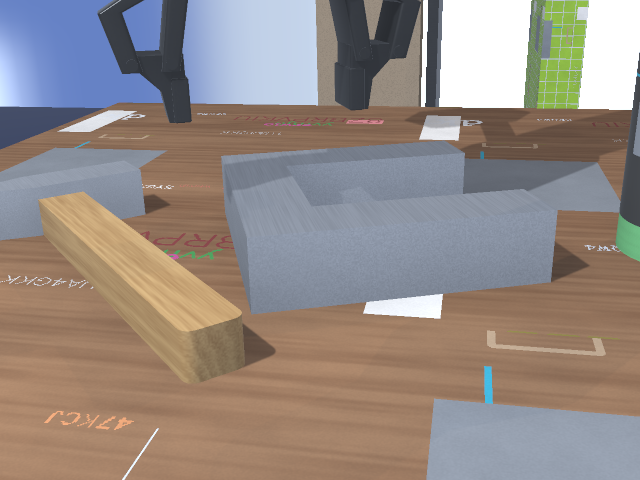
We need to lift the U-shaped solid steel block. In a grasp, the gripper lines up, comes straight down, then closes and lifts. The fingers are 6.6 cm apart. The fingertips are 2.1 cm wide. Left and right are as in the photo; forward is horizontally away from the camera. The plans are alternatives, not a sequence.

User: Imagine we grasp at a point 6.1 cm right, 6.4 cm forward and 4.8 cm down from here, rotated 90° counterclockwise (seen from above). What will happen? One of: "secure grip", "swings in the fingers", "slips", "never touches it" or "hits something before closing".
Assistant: swings in the fingers

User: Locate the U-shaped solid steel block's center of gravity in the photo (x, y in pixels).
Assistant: (344, 213)

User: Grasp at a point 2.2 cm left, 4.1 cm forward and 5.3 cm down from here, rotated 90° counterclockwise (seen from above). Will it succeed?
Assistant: No

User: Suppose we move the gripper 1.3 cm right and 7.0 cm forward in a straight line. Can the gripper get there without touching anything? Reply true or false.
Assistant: true

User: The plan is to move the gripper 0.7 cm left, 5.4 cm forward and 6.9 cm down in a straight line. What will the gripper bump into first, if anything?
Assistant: The U-shaped solid steel block

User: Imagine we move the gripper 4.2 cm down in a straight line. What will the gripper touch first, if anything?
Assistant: Nothing

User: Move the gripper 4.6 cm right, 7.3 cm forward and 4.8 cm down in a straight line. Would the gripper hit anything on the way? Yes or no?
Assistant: Yes
